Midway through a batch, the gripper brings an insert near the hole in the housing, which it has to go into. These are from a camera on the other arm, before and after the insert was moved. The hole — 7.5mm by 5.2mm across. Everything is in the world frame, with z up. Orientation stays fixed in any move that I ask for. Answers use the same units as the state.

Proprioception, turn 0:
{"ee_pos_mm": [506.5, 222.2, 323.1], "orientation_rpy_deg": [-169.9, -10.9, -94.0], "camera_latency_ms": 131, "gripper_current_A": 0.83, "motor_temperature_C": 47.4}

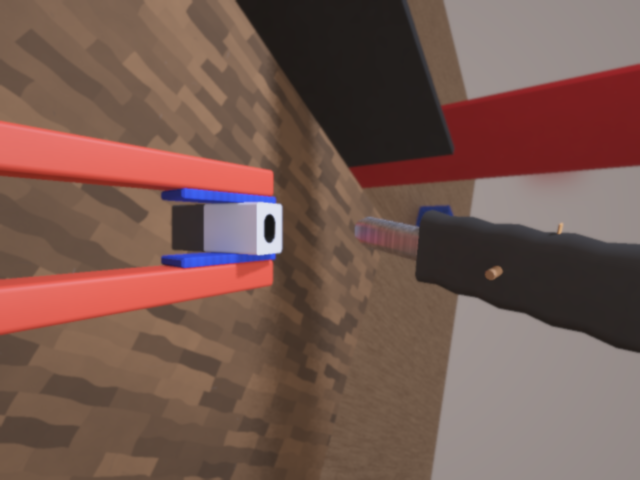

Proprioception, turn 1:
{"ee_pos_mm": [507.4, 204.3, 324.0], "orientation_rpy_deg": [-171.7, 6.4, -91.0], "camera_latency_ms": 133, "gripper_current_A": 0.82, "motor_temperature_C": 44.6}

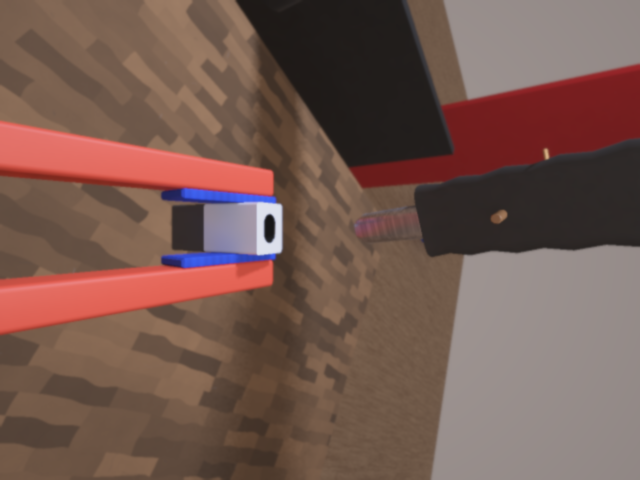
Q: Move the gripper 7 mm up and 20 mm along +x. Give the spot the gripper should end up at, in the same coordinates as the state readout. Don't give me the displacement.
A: [527.4, 204.3, 331.0]
